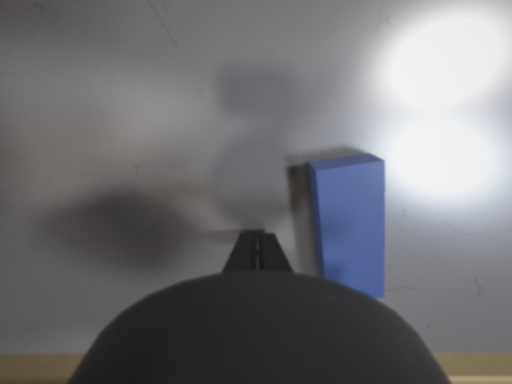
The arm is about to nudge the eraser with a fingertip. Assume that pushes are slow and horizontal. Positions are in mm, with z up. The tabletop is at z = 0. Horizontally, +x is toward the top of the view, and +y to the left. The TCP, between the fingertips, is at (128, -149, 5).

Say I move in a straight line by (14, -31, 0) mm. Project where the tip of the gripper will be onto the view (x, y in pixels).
(335, 211)

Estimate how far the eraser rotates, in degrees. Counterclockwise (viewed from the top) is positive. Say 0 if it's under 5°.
-19

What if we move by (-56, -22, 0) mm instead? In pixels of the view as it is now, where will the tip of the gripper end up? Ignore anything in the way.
(300, 341)

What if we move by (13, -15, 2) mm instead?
(294, 214)

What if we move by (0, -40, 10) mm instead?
(359, 255)

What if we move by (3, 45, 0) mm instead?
(150, 234)
